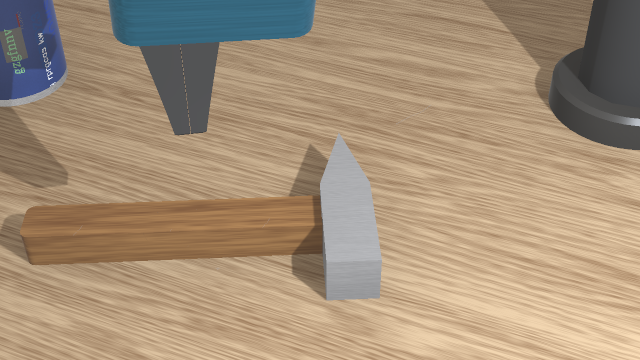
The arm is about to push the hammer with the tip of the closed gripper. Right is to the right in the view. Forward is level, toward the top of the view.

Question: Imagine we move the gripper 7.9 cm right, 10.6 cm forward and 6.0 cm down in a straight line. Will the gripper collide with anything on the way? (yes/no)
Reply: no
